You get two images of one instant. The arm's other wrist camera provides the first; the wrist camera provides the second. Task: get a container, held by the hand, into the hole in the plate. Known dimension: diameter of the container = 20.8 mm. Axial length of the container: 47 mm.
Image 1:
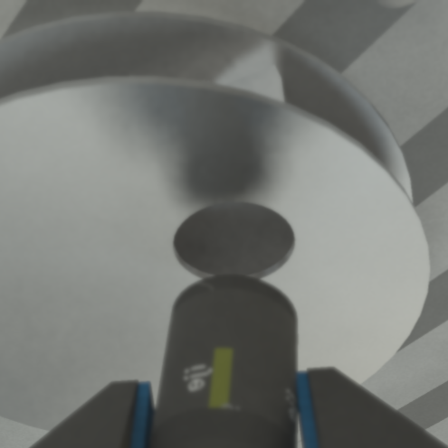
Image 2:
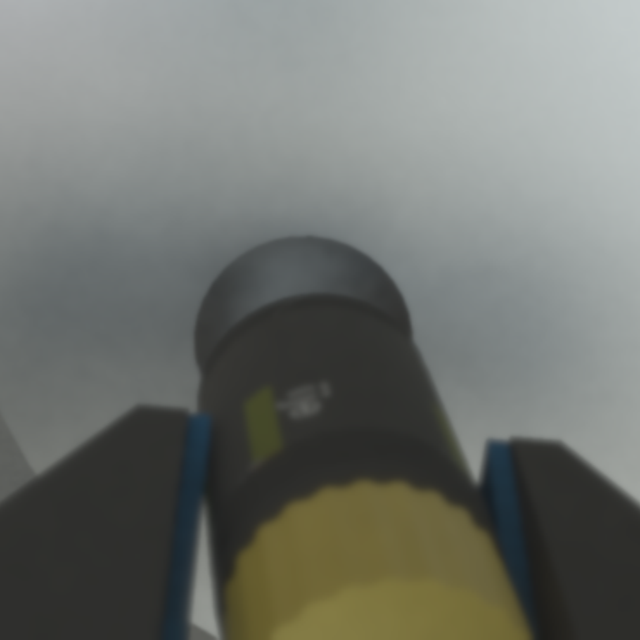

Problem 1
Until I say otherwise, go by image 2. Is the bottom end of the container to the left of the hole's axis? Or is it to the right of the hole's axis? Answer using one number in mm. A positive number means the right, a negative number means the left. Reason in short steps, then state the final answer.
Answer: Leading end at (311, 392), hole at (303, 343)
Gap along the axis ≈ 14.9 mm
Pushed straight in, it lands at (308, 344)
Its miss has a component of 4.4 px to the right
Scale that way ≈ 10.1 px/mm
Offset = 4.4 / 10.1 = 0.4 mm
Answer: 0.4

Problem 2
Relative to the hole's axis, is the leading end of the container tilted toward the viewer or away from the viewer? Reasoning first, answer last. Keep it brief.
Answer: If it were straight, the container would be seen about 18° from end-on
It's seen about 26° from end-on
Its rear end leans 26 - 18 = 8° away from the viewer, so its leading end points toward the viewer
Answer: toward

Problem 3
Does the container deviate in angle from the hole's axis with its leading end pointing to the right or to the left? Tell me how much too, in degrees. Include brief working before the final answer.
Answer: Leading end at (311, 392)
30 mm back along its center line: (356, 572)
If it were straight, that would be at (321, 524)
The difference has a component of 31.3 px to the right
At about 13.97 px/mm, that's 31.3 / 13.97 = 2.2 mm
Its rear end leans asin(2.2 / 30) = 4° that way, so its leading end points to the left
Answer: 4° left

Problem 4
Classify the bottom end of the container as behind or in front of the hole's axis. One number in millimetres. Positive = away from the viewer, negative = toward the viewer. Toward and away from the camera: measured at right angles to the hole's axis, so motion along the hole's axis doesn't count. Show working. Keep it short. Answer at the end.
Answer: Image 2: leading end at (311, 392), hole at (303, 343)
Image 1: leading end at (234, 311), hole at (234, 244)
Let g be the gap along the axis, d the offset away from image 2's camera, and s the offset to the right in image 2
s ≈ 0.4 mm
In image 2 it looks 4.4 mm out along the axis: 0.28 g + 0.96 d = 4.4
In image 1 it looks 11.0 mm out along the axis: 0.74 g - 0.66 d + 0.13 s = 11.0
Solving: g = 15.0 mm, d = 0.2 mm
Answer: 0.2
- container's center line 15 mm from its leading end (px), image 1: (229, 382)
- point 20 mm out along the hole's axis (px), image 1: (239, 336)
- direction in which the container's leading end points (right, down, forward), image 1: [0.08, -0.66, 0.75]
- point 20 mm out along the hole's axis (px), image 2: (307, 408)
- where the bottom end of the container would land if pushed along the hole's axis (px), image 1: (231, 244)

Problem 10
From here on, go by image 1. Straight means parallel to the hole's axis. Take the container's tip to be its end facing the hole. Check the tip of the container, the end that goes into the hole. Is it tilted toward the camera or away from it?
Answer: Away from it

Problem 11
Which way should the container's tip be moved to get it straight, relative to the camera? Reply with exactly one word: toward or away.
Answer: toward
